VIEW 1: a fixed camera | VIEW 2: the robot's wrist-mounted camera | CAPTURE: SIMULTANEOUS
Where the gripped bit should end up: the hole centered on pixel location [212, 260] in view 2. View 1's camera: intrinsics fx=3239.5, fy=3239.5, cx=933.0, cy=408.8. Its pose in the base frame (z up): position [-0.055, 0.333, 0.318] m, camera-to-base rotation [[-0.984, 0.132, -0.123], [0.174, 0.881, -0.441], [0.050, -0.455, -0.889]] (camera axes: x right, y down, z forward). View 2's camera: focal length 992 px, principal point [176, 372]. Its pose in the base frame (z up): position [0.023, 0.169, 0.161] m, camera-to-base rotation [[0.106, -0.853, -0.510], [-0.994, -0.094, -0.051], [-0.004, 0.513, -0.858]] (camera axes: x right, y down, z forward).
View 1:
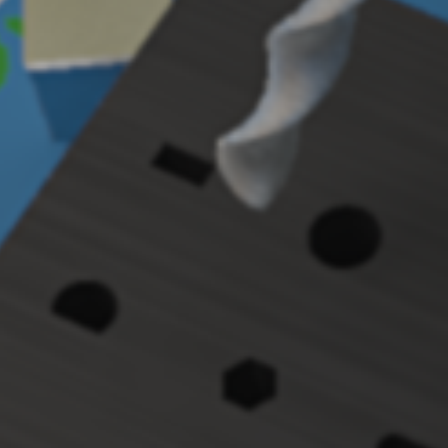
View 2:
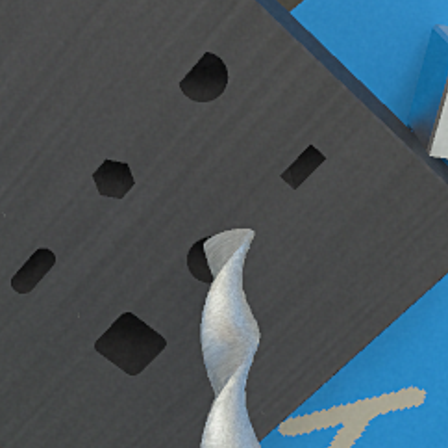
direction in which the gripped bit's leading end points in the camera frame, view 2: [0.02, -0.81, 0.59]
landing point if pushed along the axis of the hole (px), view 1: [259, 240]
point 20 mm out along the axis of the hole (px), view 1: [322, 134]
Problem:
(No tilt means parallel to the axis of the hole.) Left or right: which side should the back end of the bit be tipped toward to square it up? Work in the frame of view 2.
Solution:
Right
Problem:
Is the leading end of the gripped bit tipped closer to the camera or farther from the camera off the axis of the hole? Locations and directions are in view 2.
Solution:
closer
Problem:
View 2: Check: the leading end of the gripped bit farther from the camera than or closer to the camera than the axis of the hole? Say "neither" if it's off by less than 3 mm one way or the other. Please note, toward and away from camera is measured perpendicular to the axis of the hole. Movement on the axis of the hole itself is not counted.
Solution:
closer
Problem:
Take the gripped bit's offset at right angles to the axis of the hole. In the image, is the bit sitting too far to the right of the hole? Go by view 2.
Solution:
Yes
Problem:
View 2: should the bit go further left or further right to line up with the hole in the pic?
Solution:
further left
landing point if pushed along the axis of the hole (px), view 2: [225, 206]
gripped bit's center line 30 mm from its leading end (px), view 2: [231, 425]
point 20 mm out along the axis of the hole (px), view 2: [216, 322]
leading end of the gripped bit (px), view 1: [243, 180]
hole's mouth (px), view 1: [344, 236]
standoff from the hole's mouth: 12.1 mm
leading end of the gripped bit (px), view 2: [229, 239]
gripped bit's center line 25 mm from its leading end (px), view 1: [313, 35]
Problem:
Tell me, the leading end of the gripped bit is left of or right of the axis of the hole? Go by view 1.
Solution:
left
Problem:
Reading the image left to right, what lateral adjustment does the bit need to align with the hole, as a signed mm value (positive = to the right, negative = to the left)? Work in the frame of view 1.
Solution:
+8.5 mm
